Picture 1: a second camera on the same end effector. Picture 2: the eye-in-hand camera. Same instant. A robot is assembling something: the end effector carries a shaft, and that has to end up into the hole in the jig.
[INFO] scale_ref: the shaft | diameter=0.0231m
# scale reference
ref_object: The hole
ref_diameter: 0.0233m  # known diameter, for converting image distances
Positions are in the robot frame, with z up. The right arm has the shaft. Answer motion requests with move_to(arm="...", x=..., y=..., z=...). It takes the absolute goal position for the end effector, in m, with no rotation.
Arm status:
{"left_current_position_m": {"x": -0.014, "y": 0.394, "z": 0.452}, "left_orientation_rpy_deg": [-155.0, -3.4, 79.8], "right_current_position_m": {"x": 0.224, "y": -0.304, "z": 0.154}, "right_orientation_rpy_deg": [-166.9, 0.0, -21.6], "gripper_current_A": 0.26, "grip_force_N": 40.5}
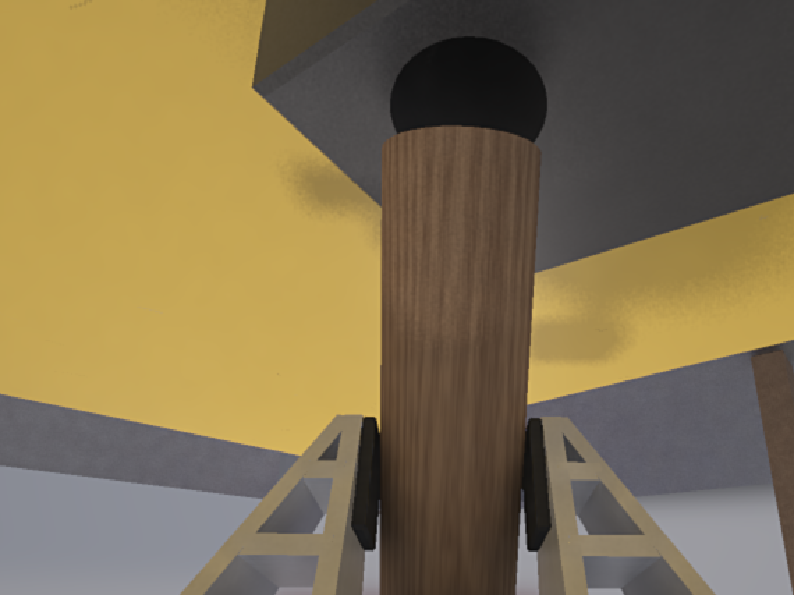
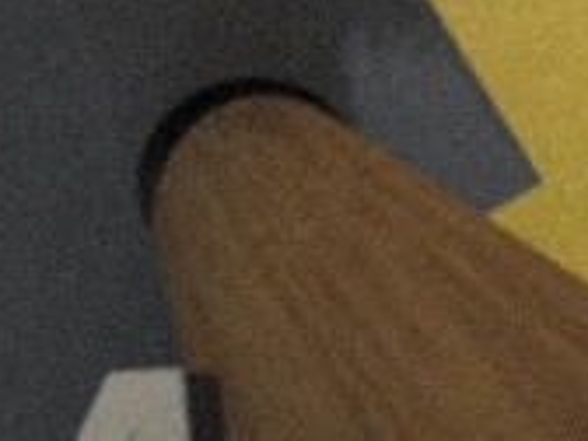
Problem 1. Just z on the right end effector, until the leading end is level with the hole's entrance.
move_to(arm="right", x=0.224, y=-0.304, z=0.147)
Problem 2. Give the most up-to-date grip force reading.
40.5 N
